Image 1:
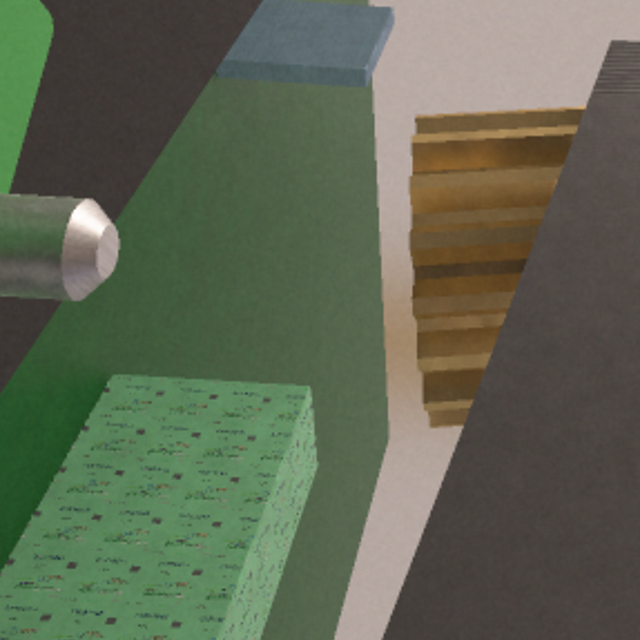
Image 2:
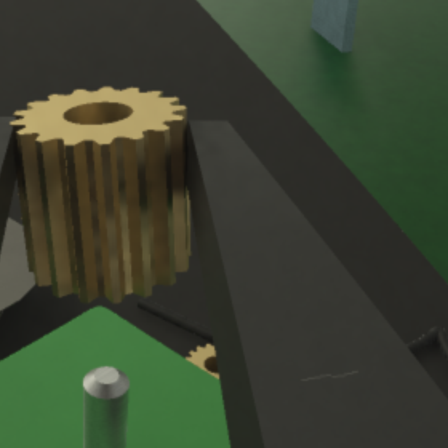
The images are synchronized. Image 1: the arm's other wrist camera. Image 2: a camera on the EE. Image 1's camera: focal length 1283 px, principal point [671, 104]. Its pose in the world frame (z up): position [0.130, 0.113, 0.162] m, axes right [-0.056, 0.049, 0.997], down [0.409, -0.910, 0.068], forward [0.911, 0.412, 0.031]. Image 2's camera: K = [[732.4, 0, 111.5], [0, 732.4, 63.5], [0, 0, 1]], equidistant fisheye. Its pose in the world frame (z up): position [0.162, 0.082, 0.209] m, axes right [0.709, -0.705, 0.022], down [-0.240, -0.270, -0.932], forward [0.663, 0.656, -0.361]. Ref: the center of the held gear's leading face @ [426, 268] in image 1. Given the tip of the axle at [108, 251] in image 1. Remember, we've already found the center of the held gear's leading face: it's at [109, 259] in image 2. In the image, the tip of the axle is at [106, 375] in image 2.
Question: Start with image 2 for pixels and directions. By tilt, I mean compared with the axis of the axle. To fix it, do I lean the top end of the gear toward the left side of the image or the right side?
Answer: Right side

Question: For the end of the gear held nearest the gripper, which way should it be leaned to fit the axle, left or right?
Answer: right

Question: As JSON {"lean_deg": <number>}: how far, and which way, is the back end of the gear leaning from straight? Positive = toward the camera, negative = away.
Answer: {"lean_deg": -6}

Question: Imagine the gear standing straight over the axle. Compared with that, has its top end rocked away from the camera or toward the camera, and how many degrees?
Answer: Away from the camera, 6 degrees.

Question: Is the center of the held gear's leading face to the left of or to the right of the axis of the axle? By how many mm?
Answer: 0.0 mm

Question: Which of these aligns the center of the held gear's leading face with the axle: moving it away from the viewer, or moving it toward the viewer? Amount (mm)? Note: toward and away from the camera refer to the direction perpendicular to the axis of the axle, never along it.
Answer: Toward, 0.4 mm
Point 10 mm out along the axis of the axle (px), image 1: [247, 260]
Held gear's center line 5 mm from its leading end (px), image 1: [495, 264]
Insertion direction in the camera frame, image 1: [-1.00, -0.07, -0.03]
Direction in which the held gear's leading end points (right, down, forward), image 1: [-0.99, 0.05, -0.10]
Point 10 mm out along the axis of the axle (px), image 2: [107, 329]
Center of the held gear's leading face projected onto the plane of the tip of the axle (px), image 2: [106, 373]
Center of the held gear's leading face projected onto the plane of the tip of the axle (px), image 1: [110, 248]

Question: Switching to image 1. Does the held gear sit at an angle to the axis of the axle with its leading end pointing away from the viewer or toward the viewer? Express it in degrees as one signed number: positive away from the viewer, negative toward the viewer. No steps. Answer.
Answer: -3
